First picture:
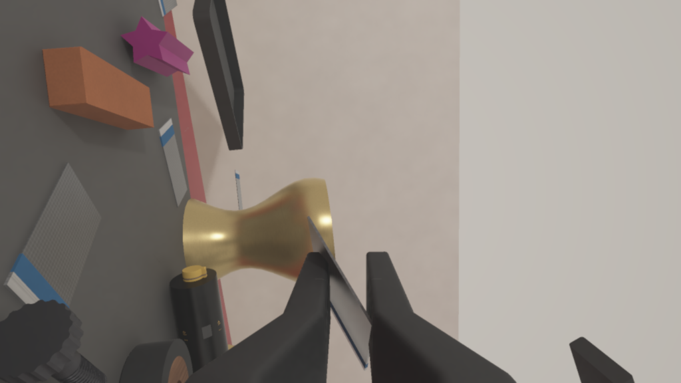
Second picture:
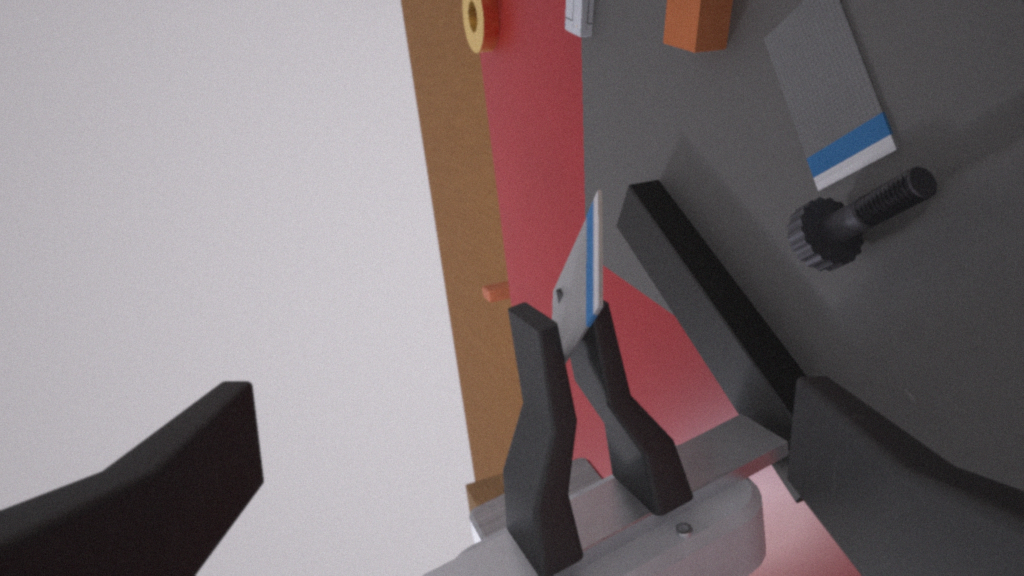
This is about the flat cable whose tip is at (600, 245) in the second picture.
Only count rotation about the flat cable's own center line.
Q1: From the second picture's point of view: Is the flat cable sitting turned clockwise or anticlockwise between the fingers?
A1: clockwise
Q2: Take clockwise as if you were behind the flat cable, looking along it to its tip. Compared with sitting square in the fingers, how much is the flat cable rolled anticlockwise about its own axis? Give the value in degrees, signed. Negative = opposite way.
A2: 29
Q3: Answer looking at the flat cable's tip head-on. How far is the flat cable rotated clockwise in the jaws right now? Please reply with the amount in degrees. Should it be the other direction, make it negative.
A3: 29
